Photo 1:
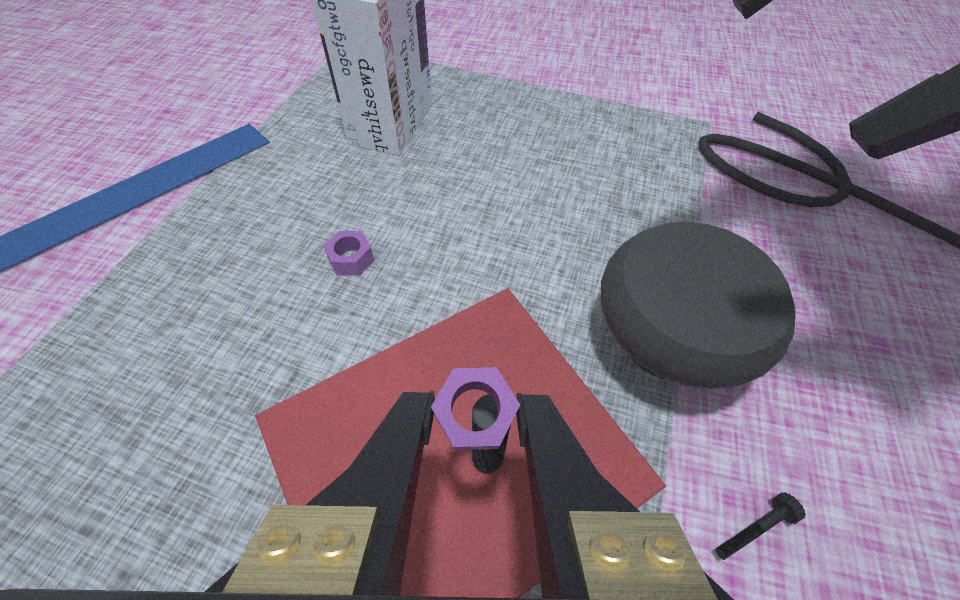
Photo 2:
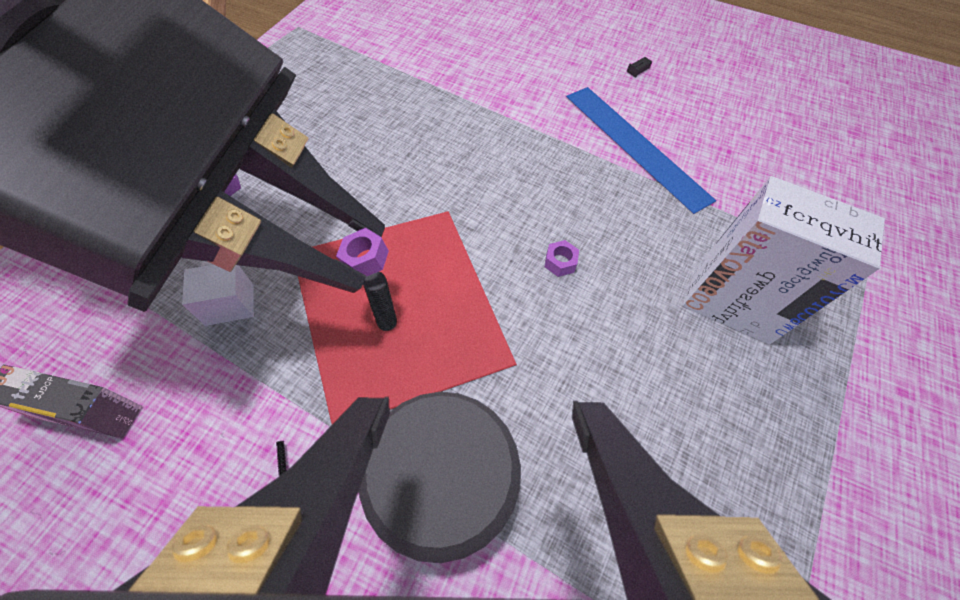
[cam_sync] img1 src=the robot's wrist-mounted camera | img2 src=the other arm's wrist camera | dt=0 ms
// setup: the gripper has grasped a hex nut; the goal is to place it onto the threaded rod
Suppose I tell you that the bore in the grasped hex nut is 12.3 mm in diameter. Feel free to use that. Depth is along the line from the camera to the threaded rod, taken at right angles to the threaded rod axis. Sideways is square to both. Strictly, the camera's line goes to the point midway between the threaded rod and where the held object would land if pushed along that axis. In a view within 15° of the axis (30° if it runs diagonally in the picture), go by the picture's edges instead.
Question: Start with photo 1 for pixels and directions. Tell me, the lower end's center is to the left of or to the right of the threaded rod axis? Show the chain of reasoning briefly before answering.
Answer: Lower end at (475, 412), threaded rod at (492, 412)
Gap along the axis ≈ 8.9 mm
Pushed straight on, it lands at (474, 423)
Its miss has a component of 16.9 px left
Scale that way ≈ 3.5 px/mm
Offset = 16.9 / 3.5 = 4.8 mm
=> Left

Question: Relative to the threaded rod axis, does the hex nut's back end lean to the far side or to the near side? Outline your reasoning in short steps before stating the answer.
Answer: If it were straight, the hex nut would be seen about 21° from end-on
It's seen about 9° from end-on
Its back end leans 21 - 9 = 12° to the near side, so its lower end points to the far side
=> Near side

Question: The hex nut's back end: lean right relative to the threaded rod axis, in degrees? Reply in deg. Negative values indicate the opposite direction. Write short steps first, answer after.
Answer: Lower end at (475, 412)
10 mm back along its center line: (475, 406)
If it were straight, that would be at (475, 397)
The difference has a component of 1.0 px right
At about 4.01 px/mm, that's 1.0 / 4.01 = 0.2 mm
Its back end leans asin(0.2 / 10) = 1° that way, so its lower end points left
=> 1

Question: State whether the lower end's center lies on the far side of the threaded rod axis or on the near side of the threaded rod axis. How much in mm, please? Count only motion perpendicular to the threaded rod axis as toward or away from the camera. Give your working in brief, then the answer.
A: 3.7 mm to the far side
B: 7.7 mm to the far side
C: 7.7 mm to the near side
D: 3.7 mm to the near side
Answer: Photo 1: lower end at (475, 412), threaded rod at (492, 412)
Photo 2: lower end at (367, 260), threaded rod at (374, 280)
Let g be the gap along the axis, d the offset away from photo 1's camera, and s the offset to the right in photo 1
s ≈ -4.8 mm
In photo 1 it looks -0.5 mm out along the axis: 0.36 g + 0.93 d + 0.05 s = -0.5
In photo 2 it looks 10.0 mm out along the axis: 0.56 g - 0.48 d - 0.68 s = 10.0
Solving: g = 8.9 mm, d = -3.7 mm
=> D
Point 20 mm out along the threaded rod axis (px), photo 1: (495, 383)
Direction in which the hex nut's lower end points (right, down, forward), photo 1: [-0.03, 0.37, 0.93]
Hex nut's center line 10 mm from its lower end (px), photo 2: (359, 247)
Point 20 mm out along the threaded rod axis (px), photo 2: (367, 256)
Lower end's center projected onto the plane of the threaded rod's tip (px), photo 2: (370, 270)

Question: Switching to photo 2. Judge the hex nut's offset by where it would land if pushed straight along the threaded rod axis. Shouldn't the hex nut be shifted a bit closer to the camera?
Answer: Yes

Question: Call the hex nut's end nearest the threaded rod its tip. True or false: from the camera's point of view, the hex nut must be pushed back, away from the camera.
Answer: False
